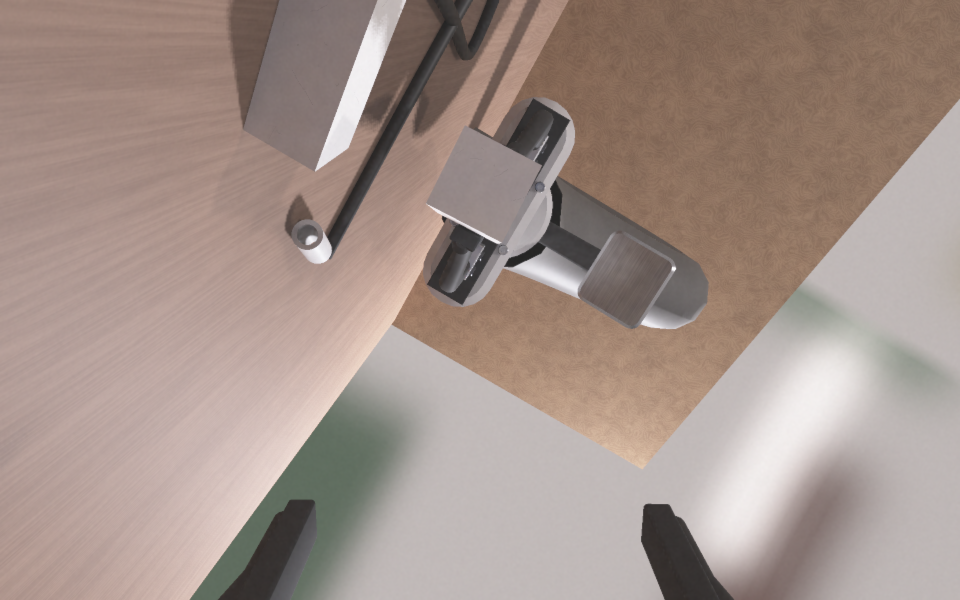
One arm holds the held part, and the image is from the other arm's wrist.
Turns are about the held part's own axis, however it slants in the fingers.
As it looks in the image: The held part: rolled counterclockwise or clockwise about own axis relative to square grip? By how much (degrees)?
Counterclockwise, 3°

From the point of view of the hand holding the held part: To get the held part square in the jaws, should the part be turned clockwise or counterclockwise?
Counterclockwise
